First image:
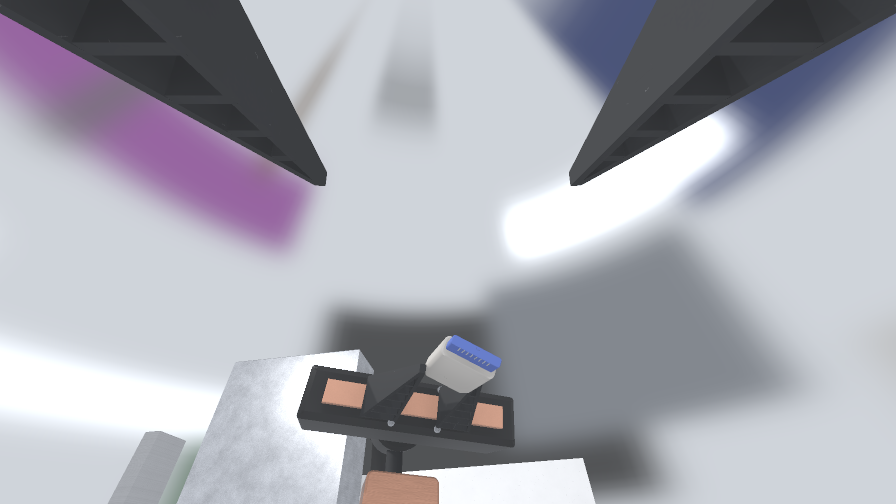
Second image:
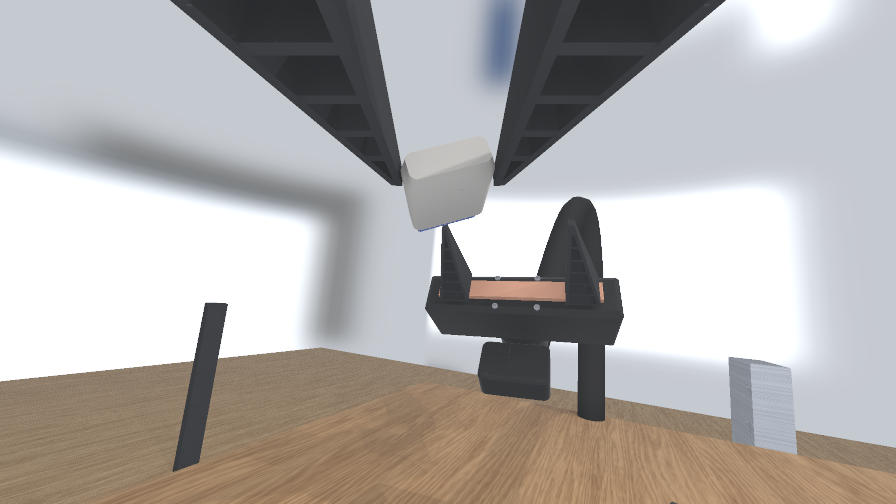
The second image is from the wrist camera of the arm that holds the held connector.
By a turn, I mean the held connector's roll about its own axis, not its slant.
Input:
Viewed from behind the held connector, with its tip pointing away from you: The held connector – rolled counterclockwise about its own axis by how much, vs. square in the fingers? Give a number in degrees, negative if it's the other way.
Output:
16.9

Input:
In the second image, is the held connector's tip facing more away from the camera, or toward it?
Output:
Away
